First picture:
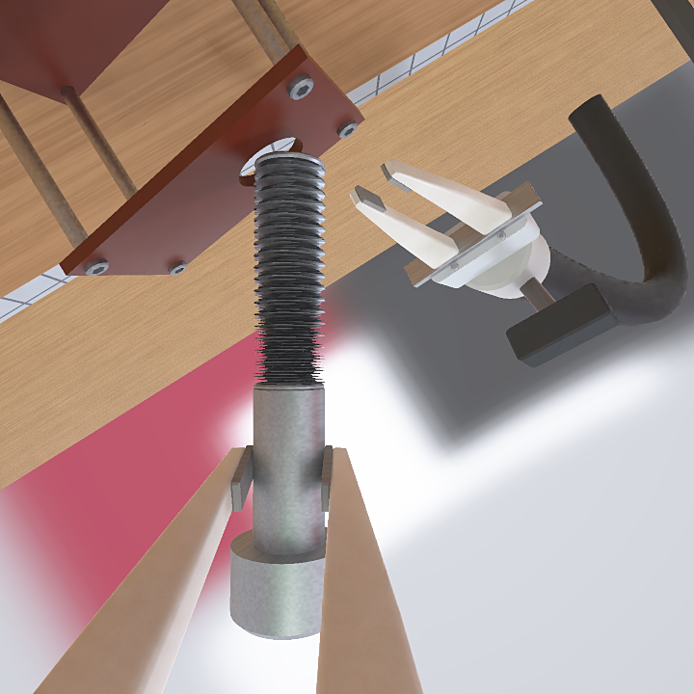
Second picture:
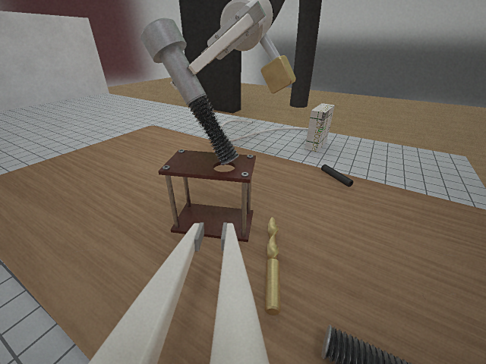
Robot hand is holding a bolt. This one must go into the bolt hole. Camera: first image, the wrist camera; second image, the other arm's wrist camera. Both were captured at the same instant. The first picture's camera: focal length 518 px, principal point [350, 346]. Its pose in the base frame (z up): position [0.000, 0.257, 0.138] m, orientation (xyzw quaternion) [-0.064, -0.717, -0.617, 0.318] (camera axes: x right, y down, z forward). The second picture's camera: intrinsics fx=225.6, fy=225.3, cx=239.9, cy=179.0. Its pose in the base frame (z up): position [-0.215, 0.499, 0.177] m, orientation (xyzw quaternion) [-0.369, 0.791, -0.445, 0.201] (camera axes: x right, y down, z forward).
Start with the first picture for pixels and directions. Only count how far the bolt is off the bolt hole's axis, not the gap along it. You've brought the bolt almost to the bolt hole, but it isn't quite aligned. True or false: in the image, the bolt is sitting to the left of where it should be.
False
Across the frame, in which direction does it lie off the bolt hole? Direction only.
right
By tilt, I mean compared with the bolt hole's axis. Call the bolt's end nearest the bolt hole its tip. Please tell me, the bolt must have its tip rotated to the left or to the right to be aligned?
To the left.
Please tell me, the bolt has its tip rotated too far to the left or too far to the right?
Too far to the right.
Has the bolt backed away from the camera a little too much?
No
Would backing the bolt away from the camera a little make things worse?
No
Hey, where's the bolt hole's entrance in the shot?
[271, 163]
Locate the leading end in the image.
[289, 163]
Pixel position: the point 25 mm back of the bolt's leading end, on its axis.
[289, 254]
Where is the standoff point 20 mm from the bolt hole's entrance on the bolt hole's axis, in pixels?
[308, 221]
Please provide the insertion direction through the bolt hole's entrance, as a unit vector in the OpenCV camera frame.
[-0.54, -0.84, 0.04]
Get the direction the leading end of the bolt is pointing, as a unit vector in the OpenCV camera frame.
[0.00, -1.00, 0.02]
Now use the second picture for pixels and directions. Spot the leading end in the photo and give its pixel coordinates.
[230, 160]
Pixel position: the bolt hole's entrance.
[224, 166]
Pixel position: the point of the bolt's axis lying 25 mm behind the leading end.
[217, 136]
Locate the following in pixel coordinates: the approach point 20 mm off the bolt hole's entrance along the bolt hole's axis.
[223, 146]
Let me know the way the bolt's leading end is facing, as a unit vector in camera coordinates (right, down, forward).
[0.47, 0.85, 0.24]
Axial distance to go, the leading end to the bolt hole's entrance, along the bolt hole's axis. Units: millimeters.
5.0 mm
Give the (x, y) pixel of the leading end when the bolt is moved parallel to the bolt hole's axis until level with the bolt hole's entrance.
[230, 165]
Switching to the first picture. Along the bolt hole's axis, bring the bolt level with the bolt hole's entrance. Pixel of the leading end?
[280, 148]
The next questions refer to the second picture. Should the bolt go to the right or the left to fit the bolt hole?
It should go to the left.
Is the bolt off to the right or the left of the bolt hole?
It's off to the right.
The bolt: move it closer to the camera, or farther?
Closer
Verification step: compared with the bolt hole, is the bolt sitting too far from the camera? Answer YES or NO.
YES
